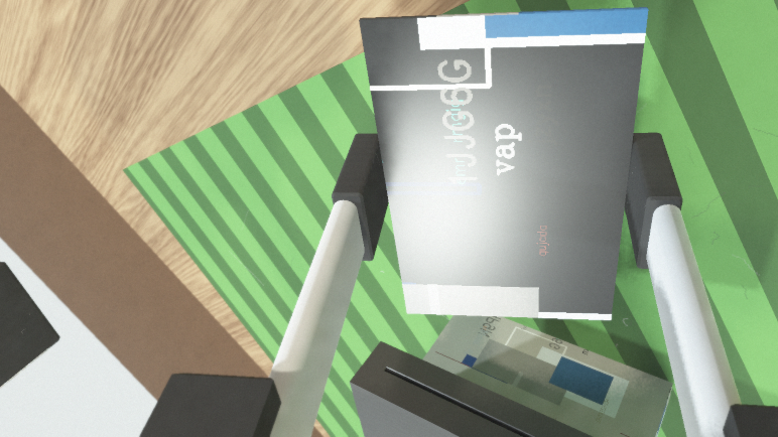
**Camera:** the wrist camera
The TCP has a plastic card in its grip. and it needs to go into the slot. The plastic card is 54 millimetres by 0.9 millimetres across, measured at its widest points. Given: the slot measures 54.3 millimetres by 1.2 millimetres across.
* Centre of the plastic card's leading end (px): (506, 315)
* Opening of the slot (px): (460, 404)
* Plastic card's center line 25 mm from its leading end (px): (504, 248)
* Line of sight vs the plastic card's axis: 40 degrees
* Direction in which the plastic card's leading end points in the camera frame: [0.09, 0.80, 0.59]
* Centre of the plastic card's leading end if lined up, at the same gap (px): (453, 329)
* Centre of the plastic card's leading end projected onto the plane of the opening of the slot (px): (508, 391)

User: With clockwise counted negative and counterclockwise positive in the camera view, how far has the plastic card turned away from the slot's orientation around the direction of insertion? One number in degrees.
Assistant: +24°

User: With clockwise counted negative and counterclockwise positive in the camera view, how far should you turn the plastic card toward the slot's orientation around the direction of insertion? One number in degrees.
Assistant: -24°

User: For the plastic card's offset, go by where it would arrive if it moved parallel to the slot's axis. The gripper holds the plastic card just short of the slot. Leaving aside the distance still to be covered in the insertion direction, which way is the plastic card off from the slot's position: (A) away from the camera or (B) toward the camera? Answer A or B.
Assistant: A

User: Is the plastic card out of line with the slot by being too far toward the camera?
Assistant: No
